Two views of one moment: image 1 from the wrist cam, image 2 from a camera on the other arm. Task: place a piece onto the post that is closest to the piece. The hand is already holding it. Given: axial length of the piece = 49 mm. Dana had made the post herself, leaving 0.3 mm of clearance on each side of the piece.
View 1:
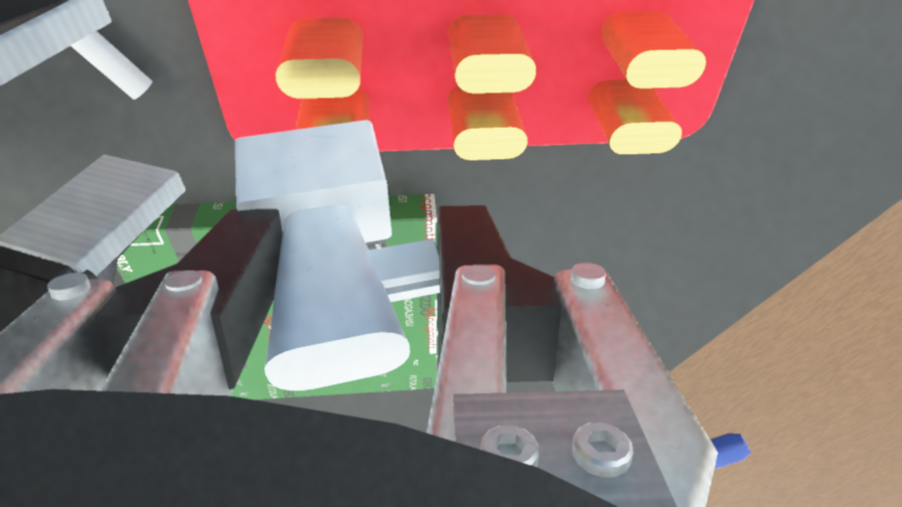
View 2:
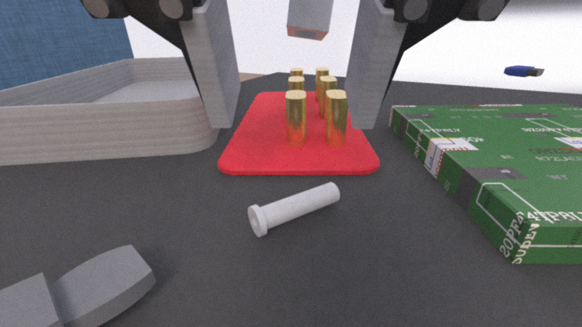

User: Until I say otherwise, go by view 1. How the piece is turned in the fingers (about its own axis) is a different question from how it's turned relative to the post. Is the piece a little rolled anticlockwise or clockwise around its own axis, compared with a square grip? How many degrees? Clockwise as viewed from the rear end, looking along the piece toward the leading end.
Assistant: 1° clockwise
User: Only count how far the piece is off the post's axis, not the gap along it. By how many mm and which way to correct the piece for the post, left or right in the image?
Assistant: 1.4 mm left
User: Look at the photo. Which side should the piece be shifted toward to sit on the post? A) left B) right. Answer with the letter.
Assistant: A
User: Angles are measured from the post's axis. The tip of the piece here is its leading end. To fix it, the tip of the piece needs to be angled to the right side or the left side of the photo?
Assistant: It needs to be angled to the right side.
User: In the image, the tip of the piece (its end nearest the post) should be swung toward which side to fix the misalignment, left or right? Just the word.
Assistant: right
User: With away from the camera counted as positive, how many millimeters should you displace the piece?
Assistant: -4.6 mm
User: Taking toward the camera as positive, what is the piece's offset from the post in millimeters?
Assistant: -4.6 mm
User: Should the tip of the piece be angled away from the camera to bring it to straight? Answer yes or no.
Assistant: yes
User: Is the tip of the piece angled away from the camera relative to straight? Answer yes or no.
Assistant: no
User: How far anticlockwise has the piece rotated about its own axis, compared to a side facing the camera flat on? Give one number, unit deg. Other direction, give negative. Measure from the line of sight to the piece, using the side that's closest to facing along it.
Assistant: 4
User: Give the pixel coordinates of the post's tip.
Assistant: (318, 79)
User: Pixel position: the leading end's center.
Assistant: (311, 159)
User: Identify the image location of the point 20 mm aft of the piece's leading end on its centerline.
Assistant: (320, 229)
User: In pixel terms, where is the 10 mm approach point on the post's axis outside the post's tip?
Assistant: (314, 99)
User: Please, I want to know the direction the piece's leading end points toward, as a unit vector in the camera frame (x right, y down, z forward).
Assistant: [-0.24, -0.78, 0.58]
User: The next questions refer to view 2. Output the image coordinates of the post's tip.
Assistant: (295, 94)
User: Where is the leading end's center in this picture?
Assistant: (306, 34)
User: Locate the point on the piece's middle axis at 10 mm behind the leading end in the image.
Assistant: (309, 9)
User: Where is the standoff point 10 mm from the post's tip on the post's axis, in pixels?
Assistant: (295, 73)
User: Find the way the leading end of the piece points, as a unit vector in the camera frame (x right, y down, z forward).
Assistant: [-0.13, 0.94, 0.31]
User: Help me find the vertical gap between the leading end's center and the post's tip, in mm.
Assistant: 26.8
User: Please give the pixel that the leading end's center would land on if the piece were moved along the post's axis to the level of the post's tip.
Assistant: (305, 94)
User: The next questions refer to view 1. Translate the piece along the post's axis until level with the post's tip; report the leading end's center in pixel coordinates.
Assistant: (321, 97)
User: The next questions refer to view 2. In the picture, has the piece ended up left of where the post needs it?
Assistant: No
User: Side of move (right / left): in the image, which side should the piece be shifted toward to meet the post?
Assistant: Left
